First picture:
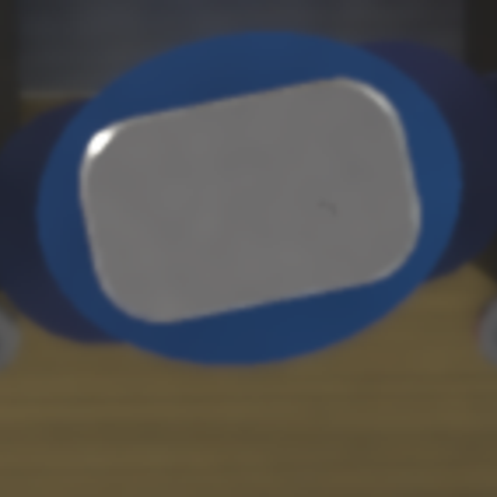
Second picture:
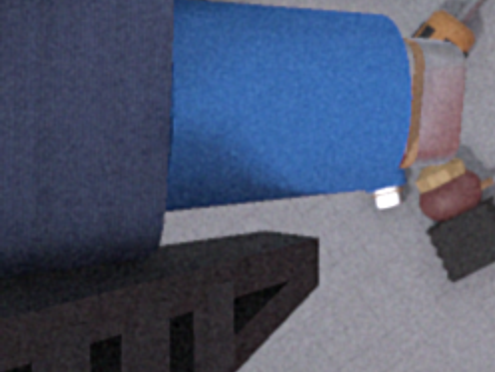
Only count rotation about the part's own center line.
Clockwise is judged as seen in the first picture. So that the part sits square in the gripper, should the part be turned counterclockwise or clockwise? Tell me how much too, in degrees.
Clockwise, 10 degrees
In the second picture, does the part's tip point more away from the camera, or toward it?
Away
